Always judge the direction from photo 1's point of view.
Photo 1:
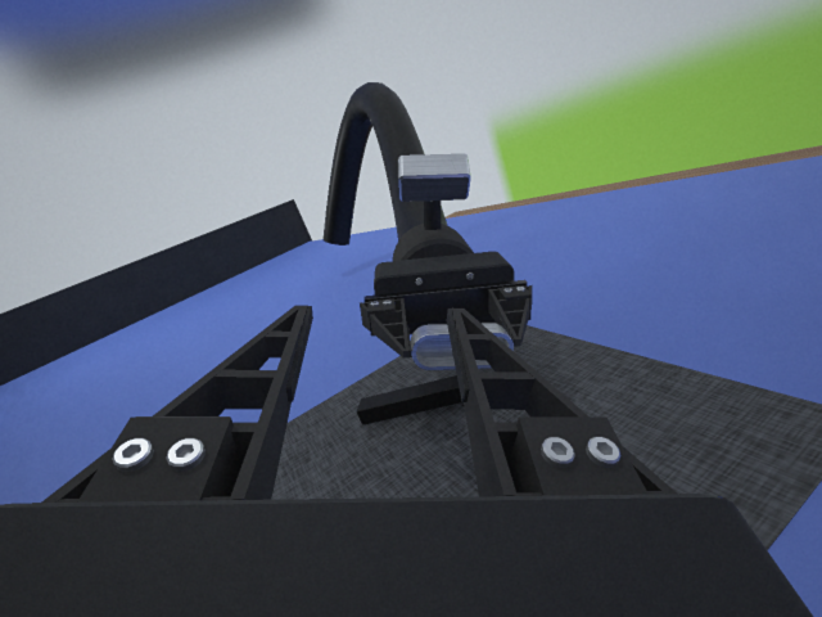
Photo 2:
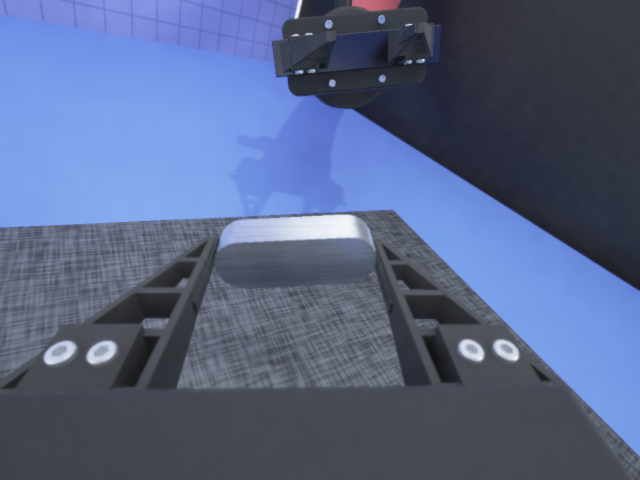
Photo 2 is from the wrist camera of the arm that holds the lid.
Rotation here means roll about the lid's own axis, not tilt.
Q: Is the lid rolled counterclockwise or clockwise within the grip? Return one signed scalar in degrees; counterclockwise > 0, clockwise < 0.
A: -5
